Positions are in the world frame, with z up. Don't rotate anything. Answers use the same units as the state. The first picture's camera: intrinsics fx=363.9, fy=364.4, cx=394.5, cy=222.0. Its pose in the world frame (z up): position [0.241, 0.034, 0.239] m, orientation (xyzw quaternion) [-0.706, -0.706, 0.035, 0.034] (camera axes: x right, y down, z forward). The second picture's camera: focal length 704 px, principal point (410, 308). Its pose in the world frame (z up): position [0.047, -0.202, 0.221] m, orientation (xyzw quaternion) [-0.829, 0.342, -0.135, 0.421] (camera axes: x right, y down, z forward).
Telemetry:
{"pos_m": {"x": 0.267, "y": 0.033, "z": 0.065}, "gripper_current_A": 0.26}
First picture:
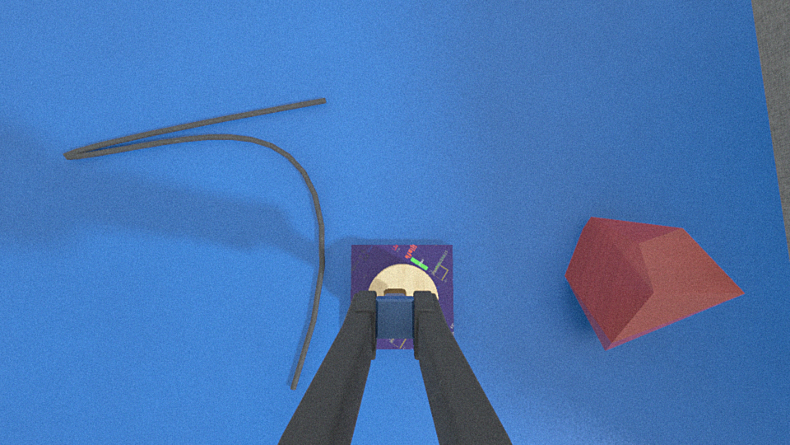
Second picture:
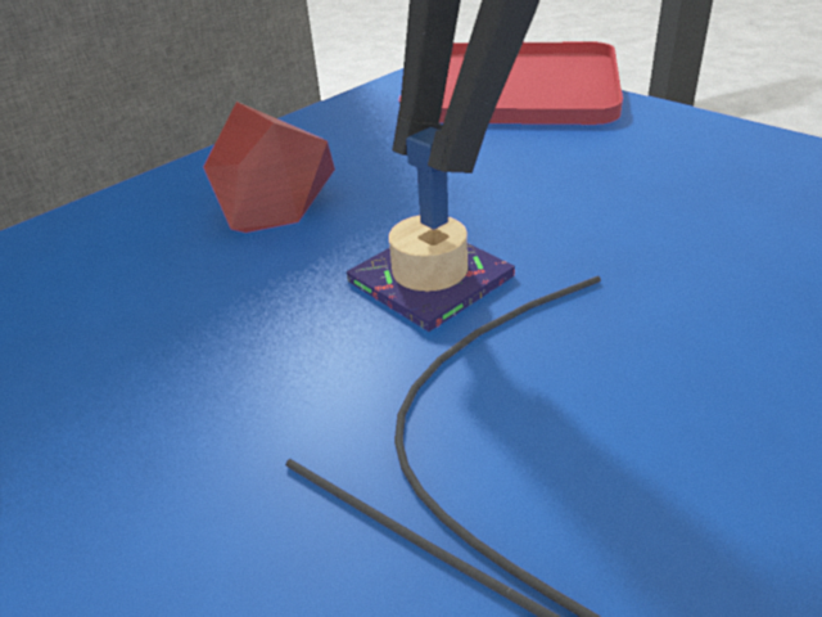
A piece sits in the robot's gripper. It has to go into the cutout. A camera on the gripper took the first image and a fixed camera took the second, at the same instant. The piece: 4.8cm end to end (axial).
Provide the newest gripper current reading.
0.26 A
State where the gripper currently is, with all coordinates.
{"x": 0.267, "y": 0.033, "z": 0.065}
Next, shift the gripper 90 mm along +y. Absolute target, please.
{"x": 0.267, "y": 0.123, "z": 0.065}
